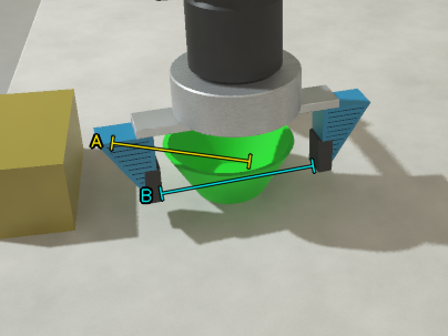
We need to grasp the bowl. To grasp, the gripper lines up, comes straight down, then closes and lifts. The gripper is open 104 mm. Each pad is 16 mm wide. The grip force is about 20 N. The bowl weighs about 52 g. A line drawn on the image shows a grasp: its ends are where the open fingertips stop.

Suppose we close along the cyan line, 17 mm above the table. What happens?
It's held firmly, and lifts cleanly.
